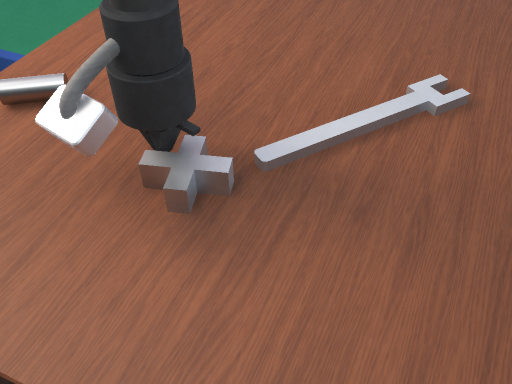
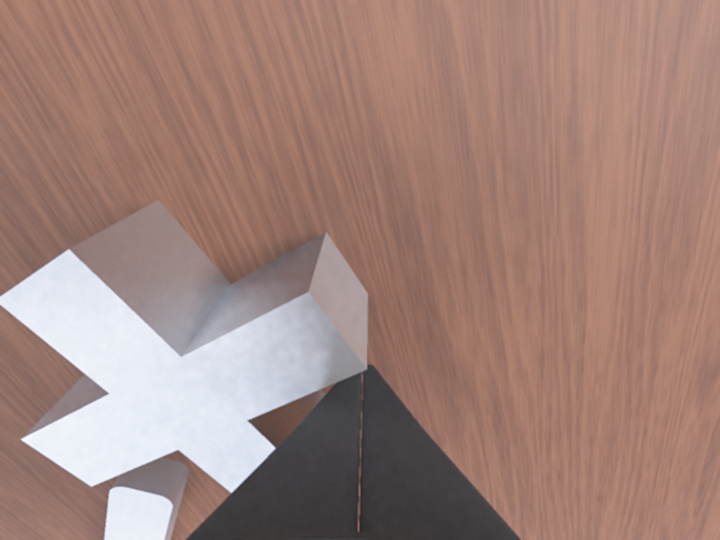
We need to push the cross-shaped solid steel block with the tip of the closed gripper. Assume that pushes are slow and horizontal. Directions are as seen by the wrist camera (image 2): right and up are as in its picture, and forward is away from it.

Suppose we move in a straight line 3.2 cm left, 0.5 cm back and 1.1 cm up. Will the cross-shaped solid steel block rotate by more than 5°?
Yes
